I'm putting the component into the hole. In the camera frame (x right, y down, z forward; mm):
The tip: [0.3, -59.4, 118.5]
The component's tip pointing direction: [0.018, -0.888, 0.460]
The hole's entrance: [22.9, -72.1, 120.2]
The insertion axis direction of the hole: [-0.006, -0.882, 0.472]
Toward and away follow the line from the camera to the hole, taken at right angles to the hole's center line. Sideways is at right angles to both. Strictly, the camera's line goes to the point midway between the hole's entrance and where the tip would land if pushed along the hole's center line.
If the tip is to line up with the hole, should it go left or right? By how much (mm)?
right, 23.1 mm
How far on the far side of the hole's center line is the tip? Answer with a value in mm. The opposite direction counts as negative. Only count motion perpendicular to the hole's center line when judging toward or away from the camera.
0.6
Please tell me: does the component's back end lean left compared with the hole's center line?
yes
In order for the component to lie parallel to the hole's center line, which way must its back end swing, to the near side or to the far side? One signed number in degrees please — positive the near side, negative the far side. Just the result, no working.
1
